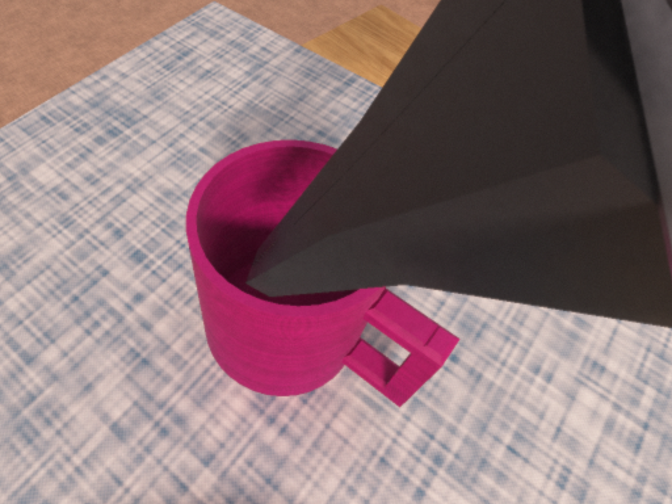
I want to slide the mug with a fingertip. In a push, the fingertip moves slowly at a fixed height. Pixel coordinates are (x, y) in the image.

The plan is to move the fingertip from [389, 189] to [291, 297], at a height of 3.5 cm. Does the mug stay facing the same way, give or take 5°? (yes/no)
yes
